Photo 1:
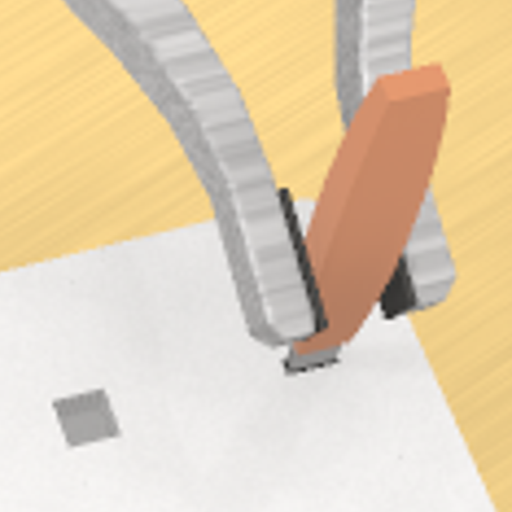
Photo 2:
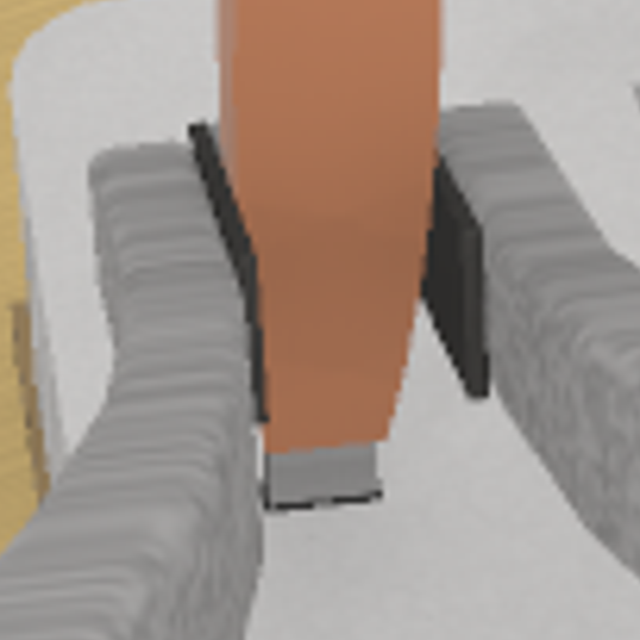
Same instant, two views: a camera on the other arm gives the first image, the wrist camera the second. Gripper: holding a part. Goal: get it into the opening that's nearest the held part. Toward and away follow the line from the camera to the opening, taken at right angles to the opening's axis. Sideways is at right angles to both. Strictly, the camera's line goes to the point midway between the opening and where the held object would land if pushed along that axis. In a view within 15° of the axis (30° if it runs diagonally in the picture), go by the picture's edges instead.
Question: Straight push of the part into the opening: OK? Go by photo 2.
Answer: Yes. It's lined up and straight, so push it straight in.

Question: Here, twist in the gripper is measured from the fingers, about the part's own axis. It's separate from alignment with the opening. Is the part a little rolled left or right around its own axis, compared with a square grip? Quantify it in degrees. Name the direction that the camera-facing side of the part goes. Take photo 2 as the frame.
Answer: 0 degrees
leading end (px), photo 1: (310, 360)
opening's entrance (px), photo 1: (310, 361)
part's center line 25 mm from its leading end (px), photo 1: (351, 250)
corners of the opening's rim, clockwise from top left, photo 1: (283, 360), (331, 348), (337, 361), (288, 373)
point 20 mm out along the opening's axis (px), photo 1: (342, 274)
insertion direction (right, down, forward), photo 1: [0.03, 0.45, 0.89]
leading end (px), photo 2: (319, 489)
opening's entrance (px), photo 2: (320, 491)
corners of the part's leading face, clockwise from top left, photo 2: (264, 484), (369, 473), (375, 494), (269, 506)
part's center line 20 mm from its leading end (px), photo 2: (324, 236)
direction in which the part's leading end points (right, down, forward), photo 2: [0.11, 0.74, 0.67]
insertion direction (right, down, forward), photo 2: [0.11, 0.74, 0.67]
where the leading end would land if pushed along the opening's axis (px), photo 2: (319, 491)
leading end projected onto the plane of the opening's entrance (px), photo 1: (310, 360)
